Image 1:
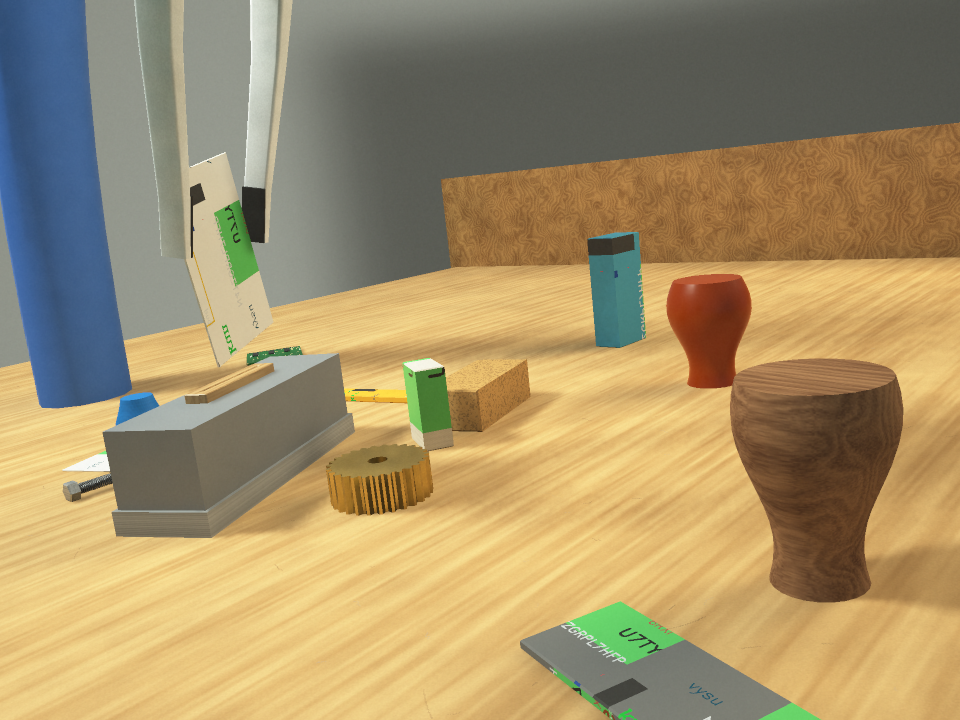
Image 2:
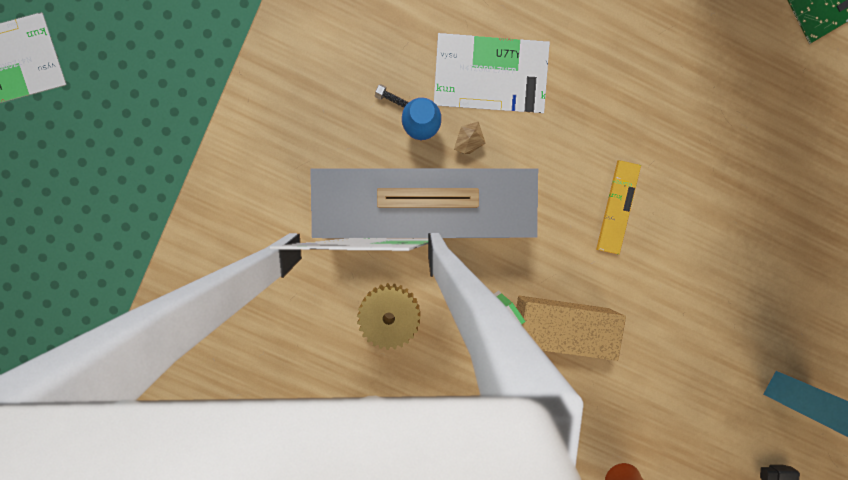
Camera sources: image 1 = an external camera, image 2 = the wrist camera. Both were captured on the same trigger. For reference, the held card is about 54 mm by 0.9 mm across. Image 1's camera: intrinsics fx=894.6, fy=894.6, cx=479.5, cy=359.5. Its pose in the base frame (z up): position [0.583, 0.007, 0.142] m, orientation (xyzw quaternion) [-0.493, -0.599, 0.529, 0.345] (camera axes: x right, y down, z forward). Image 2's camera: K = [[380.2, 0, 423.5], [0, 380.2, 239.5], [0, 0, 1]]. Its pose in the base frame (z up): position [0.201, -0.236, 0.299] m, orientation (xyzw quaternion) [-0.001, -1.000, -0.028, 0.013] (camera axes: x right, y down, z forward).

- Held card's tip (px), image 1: (247, 343)
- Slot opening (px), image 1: (231, 377)
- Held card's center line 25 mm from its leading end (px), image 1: (232, 294)
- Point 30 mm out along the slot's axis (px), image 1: (221, 320)
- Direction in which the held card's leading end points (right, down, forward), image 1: [0.17, 0.91, 0.38]
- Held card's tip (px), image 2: (394, 239)
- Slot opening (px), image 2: (428, 197)
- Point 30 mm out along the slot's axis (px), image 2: (430, 195)
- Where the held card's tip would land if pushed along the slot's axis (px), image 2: (396, 237)
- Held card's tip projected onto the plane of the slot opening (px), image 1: (254, 386)
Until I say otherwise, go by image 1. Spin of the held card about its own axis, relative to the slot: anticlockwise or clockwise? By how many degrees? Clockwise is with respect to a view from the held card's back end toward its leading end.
0 degrees
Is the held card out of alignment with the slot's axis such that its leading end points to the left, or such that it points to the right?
Right
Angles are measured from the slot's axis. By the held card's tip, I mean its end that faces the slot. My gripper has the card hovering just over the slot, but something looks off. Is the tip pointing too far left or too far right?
Too far right.
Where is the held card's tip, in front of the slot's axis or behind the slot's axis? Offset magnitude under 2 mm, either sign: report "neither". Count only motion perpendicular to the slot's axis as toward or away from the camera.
In front
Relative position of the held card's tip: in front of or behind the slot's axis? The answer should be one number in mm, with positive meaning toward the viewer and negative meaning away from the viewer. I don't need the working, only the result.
+31.0
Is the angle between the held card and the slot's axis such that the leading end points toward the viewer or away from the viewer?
Away
